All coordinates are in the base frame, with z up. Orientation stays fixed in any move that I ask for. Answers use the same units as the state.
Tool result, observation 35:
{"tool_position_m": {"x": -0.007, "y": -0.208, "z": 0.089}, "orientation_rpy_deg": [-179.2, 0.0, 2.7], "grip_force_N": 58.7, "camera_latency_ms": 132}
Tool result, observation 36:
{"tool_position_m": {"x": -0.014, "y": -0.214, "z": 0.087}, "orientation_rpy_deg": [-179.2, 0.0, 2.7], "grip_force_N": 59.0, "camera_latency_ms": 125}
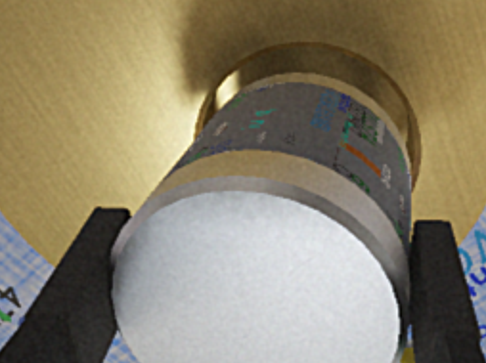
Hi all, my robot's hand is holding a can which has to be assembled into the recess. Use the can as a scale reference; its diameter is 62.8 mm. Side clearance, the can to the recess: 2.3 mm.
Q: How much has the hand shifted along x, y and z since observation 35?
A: {"x": -0.007, "y": -0.006, "z": -0.002}
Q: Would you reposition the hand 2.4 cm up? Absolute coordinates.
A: {"x": -0.014, "y": -0.214, "z": 0.111}
